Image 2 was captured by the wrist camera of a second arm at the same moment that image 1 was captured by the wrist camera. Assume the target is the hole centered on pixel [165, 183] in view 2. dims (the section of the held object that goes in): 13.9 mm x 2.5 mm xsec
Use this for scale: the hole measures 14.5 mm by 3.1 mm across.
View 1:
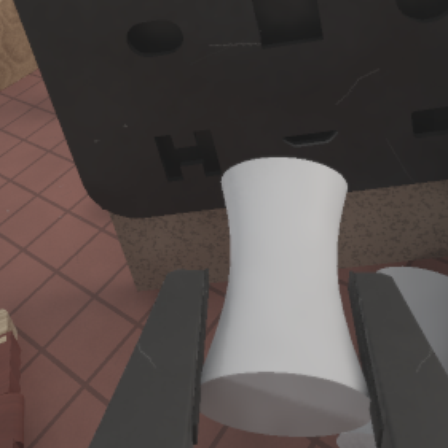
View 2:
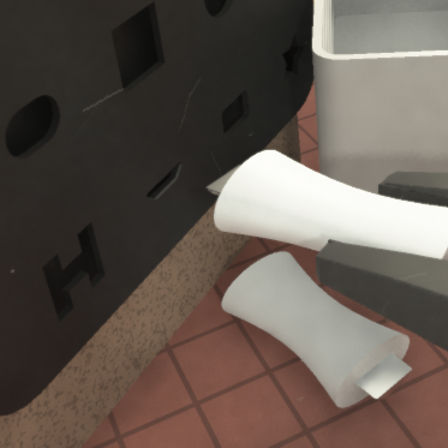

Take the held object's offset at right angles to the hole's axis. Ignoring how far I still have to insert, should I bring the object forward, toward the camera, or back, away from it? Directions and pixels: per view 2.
I should bring it back.

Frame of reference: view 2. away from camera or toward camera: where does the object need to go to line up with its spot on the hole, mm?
away from camera, 12.5 mm

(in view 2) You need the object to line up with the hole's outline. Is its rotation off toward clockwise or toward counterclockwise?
It's off toward clockwise.

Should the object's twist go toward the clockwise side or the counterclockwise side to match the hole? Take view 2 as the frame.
counterclockwise

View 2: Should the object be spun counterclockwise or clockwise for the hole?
Counterclockwise

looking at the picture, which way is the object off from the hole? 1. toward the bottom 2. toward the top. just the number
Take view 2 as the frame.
2

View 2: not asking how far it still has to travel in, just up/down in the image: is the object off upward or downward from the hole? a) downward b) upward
b

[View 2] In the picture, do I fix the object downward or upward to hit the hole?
Fix it downward in the picture.

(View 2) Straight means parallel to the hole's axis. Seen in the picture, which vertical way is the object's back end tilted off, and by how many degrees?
Down, 3°
